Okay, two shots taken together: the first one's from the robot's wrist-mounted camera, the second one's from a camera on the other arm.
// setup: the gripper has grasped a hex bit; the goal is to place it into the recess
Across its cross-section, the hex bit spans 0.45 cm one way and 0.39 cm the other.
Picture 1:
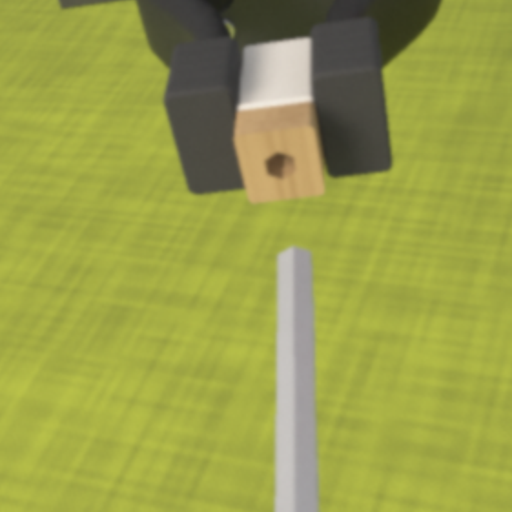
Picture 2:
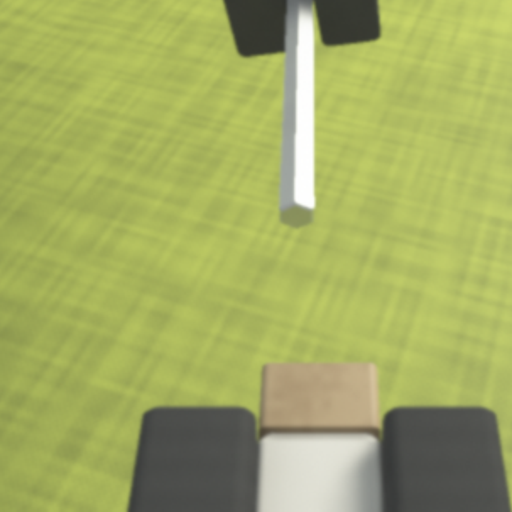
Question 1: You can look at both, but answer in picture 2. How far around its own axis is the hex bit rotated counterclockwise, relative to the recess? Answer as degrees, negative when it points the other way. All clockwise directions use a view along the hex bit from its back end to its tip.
-1.6

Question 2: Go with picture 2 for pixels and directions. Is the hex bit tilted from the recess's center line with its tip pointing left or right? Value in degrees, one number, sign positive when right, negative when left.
0.4

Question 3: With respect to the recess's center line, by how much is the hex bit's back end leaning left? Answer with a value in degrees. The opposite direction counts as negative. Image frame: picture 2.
0.4

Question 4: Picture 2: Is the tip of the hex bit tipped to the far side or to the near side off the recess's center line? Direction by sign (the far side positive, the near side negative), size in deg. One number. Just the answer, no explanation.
-3.4

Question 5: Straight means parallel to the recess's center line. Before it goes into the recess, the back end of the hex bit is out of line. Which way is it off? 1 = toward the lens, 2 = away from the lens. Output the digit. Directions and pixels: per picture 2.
2

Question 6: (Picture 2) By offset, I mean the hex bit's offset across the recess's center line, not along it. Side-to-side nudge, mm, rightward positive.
3 mm

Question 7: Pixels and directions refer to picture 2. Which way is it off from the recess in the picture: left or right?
Left

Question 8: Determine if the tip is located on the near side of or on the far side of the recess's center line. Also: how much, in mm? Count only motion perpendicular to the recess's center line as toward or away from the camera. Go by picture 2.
2 mm to the near side

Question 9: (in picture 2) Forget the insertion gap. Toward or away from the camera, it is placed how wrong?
Too much toward the camera
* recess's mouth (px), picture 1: (280, 165)
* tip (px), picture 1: (295, 258)
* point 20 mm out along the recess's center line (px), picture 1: (276, 259)
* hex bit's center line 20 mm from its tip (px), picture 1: (296, 388)
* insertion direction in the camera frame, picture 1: [0.00, -0.65, 0.76]
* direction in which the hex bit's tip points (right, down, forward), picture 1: [-0.01, -0.69, 0.72]
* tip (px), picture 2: (296, 216)
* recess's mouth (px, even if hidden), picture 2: (319, 396)
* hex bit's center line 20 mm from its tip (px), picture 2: (298, 110)
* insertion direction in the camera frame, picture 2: [0.00, 0.64, -0.77]
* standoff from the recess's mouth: 22 mm
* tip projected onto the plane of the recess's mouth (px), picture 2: (292, 387)
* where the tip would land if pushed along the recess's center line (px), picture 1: (297, 154)

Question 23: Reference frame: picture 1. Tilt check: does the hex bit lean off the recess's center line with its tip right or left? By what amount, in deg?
1.0° left
